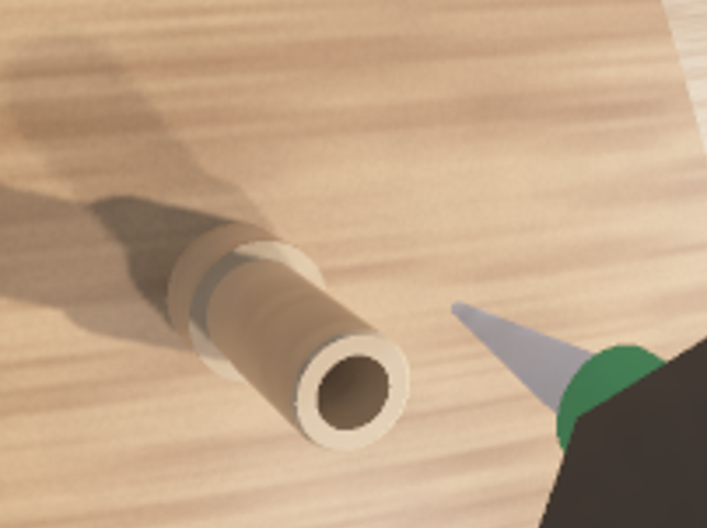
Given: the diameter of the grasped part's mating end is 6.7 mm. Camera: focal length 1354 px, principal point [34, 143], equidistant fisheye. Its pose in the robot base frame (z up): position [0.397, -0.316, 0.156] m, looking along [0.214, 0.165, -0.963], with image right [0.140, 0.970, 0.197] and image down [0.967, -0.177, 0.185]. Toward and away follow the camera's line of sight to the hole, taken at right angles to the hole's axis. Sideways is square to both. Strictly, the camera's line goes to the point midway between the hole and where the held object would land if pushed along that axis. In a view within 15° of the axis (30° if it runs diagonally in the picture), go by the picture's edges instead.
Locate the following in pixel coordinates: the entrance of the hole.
[353, 393]
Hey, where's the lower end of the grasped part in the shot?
[456, 308]
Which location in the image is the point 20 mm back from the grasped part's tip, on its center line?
[576, 385]
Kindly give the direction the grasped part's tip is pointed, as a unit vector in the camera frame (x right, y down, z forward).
[-0.21, -0.20, 0.96]
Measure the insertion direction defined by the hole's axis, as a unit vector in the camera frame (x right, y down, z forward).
[-0.20, -0.18, 0.96]
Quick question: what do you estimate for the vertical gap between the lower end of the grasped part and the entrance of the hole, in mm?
2 mm
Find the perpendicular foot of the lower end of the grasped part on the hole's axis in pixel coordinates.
[361, 400]
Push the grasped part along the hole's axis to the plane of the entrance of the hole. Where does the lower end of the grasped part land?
[447, 302]
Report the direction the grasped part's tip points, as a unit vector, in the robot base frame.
[-0.02, -0.01, -1.00]
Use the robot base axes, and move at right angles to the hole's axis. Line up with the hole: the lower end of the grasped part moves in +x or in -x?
+x
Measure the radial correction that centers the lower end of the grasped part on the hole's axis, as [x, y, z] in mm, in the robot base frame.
[6.6, -10.2, 0.0]
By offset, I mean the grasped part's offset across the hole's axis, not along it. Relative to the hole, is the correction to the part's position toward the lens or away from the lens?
Toward the lens
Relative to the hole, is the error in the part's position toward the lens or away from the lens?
Away from the lens
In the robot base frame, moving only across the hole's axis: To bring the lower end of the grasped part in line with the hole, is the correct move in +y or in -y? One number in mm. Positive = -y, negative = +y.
10
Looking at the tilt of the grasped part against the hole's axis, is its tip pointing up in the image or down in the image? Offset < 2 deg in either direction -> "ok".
ok
